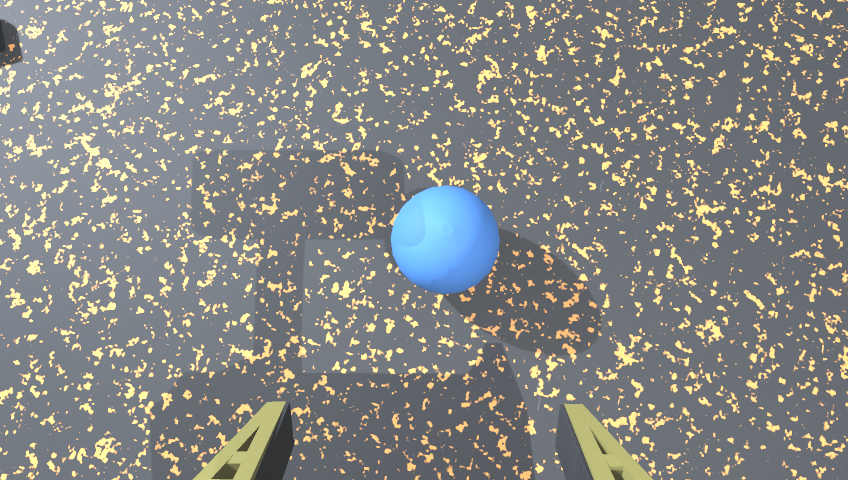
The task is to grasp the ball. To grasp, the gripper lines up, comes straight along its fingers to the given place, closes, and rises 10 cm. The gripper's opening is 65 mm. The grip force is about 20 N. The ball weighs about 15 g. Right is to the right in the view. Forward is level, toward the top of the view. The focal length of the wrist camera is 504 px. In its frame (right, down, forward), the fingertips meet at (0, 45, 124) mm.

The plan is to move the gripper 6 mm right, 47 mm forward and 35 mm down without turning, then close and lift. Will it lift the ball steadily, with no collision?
Yes

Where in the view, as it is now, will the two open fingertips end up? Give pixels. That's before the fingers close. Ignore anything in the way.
(345, 253) and (542, 254)
